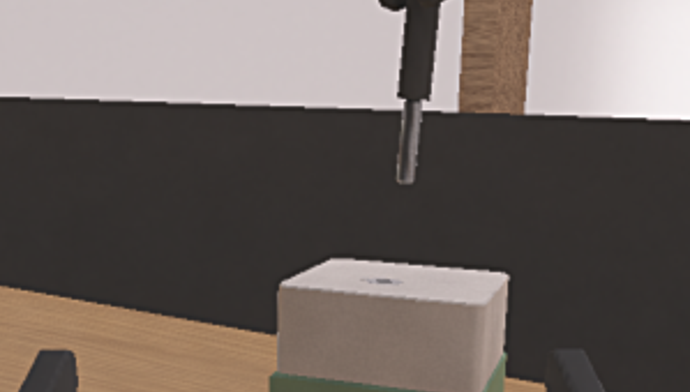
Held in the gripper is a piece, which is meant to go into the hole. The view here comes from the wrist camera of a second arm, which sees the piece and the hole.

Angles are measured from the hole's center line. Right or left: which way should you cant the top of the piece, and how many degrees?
Left, 3 degrees

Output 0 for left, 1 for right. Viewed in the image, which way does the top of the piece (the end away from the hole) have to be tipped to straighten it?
0

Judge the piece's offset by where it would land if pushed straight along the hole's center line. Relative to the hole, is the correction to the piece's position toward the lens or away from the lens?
Away from the lens

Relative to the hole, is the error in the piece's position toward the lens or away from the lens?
Toward the lens
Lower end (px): [404, 182]
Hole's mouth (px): [383, 281]
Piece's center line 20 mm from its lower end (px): [414, 90]
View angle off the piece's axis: 84 deg
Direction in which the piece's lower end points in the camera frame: [-0.08, 0.97, 0.21]
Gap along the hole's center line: 26.3 mm
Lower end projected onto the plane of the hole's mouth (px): [398, 300]
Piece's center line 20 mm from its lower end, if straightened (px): [409, 89]
